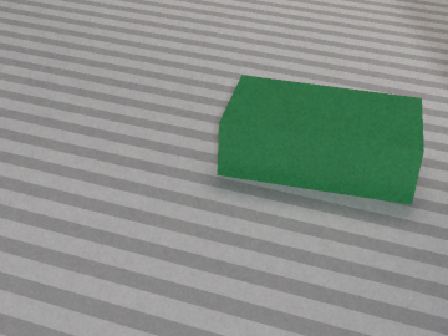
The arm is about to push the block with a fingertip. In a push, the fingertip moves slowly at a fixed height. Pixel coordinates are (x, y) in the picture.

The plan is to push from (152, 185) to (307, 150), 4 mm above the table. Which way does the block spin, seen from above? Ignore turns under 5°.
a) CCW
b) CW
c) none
b
